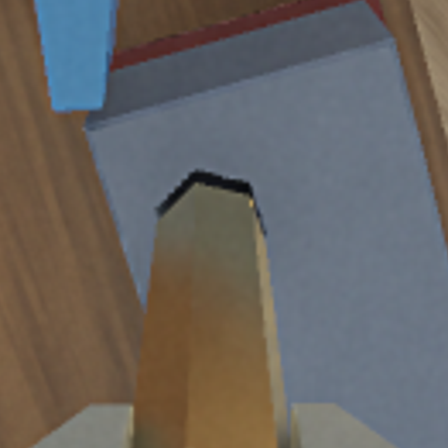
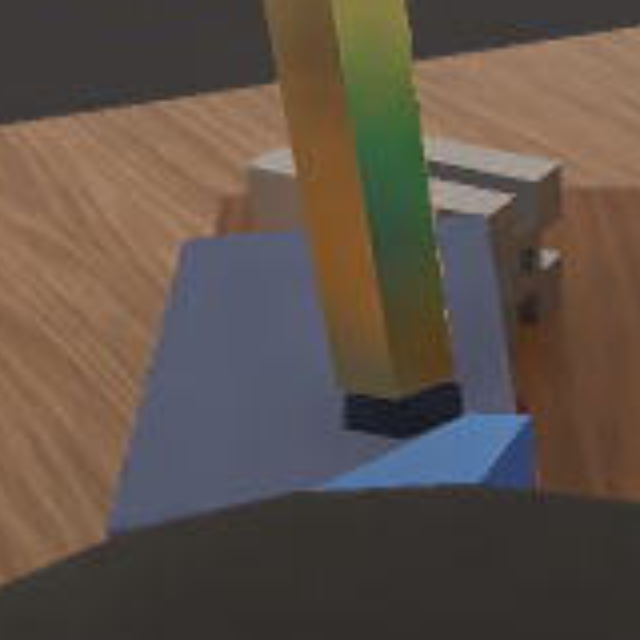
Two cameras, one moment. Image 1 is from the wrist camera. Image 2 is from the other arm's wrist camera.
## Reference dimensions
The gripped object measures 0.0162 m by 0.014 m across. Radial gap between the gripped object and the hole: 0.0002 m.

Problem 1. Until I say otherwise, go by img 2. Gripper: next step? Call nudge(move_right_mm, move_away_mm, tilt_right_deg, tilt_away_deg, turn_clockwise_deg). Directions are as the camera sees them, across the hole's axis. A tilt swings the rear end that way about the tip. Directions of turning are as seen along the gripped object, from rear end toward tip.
nudge(0.2, 0.0, 0, 0, 0)
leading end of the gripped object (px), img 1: (211, 234)
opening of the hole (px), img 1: (210, 222)
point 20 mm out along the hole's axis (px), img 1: (210, 273)
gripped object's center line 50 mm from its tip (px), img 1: (212, 399)
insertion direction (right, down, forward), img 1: [0.01, -0.17, 0.99]
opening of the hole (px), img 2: (403, 404)
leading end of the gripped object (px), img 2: (396, 367)
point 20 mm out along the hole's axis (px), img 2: (379, 258)
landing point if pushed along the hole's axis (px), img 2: (402, 404)
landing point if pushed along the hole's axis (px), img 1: (211, 222)
